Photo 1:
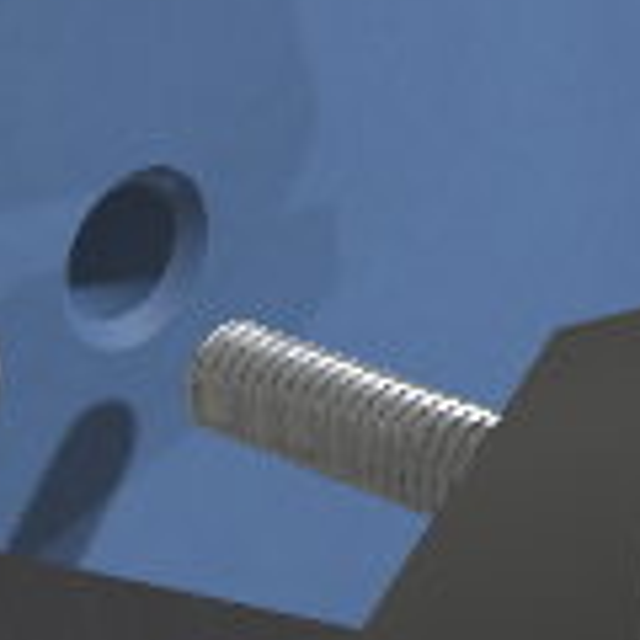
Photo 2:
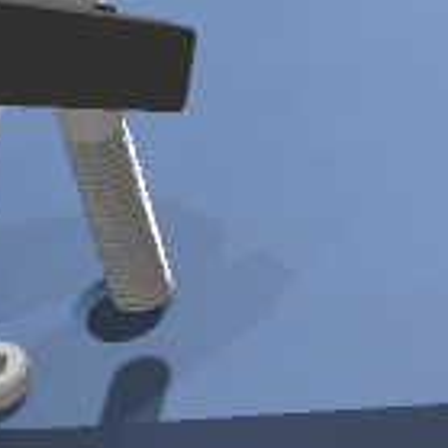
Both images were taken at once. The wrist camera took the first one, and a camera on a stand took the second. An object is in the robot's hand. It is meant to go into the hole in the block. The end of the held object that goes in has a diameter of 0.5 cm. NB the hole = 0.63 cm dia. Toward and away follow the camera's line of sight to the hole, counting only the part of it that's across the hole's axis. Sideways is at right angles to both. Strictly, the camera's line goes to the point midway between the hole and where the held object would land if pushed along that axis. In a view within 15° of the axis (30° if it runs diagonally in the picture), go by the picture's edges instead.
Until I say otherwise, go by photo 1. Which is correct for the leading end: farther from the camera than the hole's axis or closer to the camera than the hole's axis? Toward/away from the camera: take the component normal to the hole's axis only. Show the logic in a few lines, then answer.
Photo 1: leading end at x=222, y=373, hole at x=138, y=258
Photo 2: leading end at x=142, y=292, hole at x=121, y=307
Let g be the gap along the axis, d the offset away from photo 1's camera, and s the offset downward in photo 1
s ≈ 3.1 mm
In photo 1 it looks 5.3 mm out along the axis: 0.75 g + 0.66 d - 0.01 s = 5.3
In photo 2 it looks 1.9 mm across the axis (right is positive): 0.93 d - 0.37 s = 1.9
Solving: g = 4.2 mm, d = 3.3 mm
Answer: Farther
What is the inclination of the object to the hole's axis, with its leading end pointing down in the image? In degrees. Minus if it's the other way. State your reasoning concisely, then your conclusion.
Leading end at x=222, y=373
10 mm back along its center line: x=403, y=441
If it were straight, that would be at x=398, y=451
The difference has a component of 11.5 px up in the image
At about 24.95 px/mm, that's 11.5 / 24.95 = 0.5 mm
Its tail end leans asin(0.5 / 10) = 3° that way, so its leading end points down in the image
Answer: +3
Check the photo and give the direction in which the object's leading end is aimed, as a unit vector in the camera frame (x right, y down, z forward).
[-0.85, -0.20, 0.49]
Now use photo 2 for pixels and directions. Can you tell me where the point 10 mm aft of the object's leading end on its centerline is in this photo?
x=112, y=192
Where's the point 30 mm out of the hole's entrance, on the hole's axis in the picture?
x=23, y=7
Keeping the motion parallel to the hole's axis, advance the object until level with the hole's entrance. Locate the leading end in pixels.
x=154, y=331
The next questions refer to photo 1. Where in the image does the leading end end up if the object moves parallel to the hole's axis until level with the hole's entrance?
x=151, y=342
